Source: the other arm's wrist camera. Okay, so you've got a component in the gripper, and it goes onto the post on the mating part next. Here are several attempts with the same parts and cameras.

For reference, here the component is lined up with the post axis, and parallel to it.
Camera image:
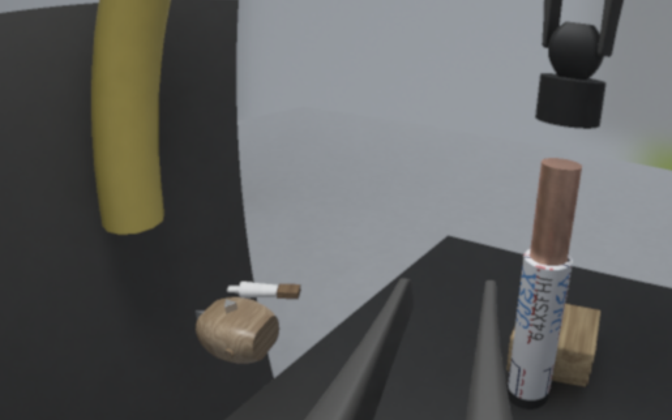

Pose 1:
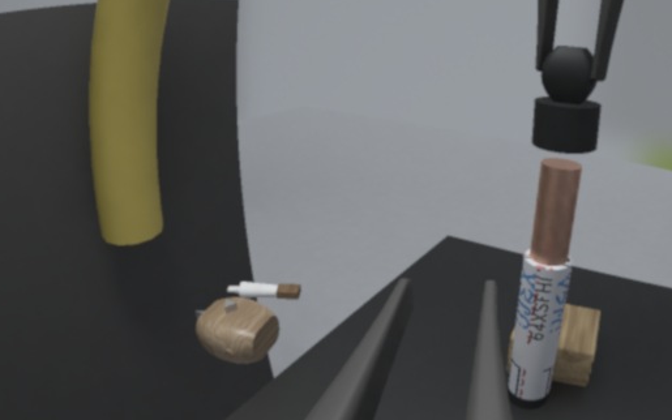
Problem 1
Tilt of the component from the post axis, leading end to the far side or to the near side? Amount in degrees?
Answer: 1° to the far side
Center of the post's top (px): (561, 163)

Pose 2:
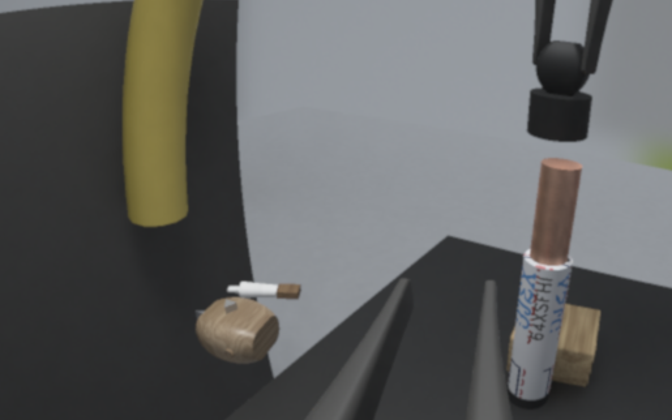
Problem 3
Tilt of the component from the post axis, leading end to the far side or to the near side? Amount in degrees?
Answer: 3° to the far side
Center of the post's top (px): (561, 163)

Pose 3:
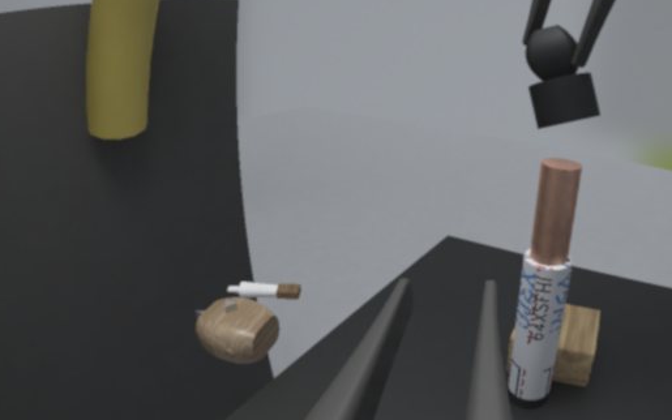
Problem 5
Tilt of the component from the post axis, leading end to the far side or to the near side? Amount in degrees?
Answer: 10° to the near side
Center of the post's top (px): (561, 163)

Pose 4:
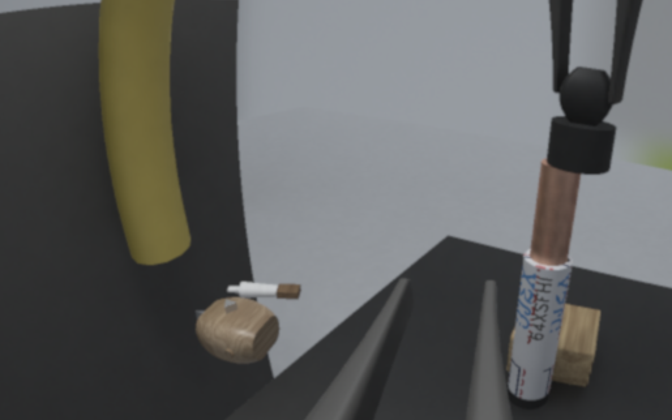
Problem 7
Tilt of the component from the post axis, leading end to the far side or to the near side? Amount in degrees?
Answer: 0°
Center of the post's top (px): (561, 163)

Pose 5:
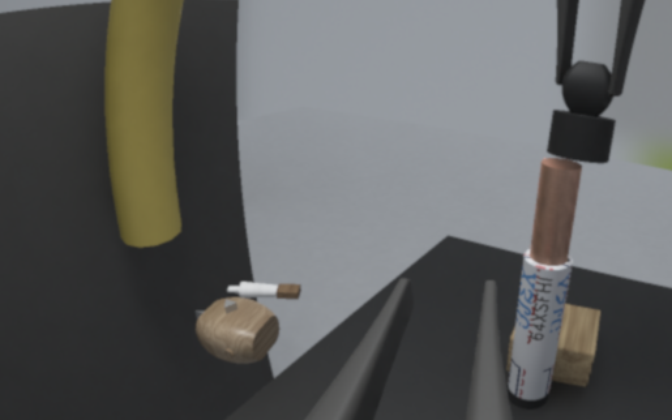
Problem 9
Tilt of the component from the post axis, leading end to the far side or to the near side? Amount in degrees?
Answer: 6° to the near side
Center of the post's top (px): (561, 163)

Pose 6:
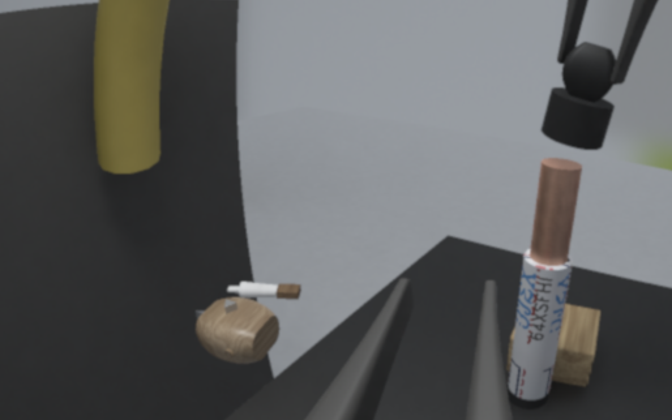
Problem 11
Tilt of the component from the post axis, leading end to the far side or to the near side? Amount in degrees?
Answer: 4° to the far side
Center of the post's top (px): (561, 163)

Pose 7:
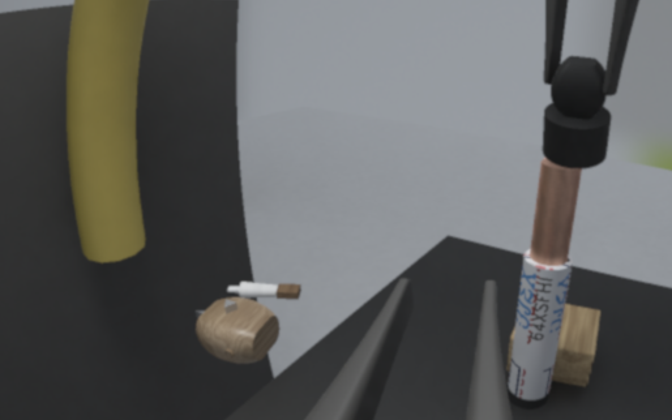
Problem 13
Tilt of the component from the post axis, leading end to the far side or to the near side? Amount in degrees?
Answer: 17° to the far side
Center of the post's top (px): (561, 163)
